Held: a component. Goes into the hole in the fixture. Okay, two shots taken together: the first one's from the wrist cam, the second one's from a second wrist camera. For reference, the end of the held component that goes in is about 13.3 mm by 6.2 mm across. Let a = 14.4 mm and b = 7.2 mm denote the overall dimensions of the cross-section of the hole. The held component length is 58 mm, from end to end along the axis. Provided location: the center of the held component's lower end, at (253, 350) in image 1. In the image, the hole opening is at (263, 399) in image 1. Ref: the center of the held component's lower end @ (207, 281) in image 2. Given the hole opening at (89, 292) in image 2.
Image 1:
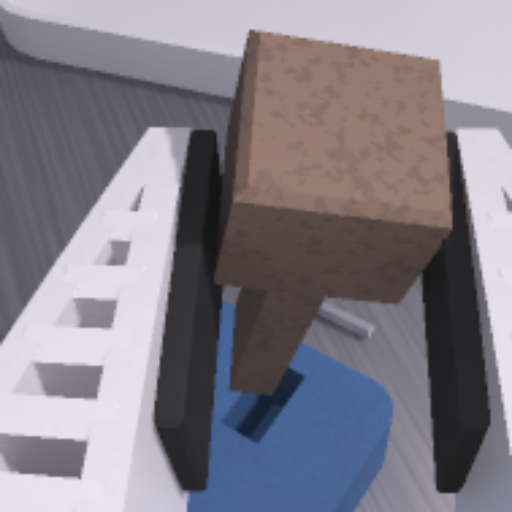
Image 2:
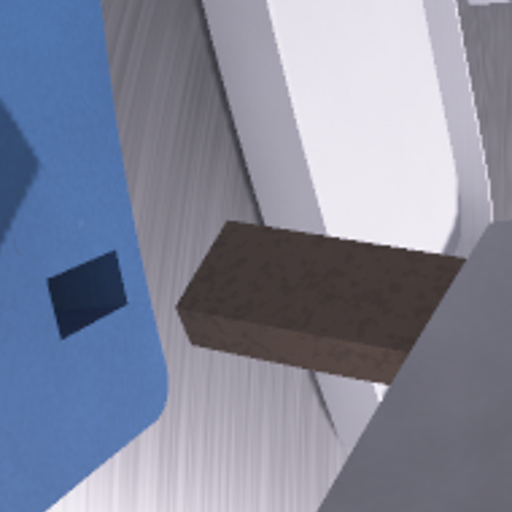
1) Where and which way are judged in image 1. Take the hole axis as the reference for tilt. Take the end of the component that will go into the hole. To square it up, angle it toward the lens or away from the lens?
Toward the lens
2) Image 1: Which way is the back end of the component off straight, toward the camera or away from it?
Toward the camera, by 10°.
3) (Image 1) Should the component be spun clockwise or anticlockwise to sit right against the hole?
clockwise
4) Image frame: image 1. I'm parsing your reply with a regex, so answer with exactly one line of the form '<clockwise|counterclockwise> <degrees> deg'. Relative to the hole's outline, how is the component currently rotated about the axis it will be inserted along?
counterclockwise 31 deg
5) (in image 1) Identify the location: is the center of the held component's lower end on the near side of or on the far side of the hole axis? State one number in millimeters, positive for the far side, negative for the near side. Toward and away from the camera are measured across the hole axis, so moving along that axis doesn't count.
-0.6
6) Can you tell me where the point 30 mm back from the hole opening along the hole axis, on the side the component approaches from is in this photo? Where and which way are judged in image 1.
(250, 303)
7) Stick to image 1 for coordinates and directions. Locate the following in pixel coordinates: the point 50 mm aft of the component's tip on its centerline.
(329, 164)
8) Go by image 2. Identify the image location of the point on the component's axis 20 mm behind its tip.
(374, 311)
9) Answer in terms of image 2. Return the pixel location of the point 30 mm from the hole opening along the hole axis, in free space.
(304, 269)
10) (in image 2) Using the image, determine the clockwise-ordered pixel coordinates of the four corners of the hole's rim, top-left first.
(46, 279), (115, 249), (128, 304), (61, 340)
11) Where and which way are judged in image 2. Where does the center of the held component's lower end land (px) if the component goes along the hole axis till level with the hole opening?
(85, 294)
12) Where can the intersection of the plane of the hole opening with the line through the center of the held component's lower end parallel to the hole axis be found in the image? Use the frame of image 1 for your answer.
(260, 402)
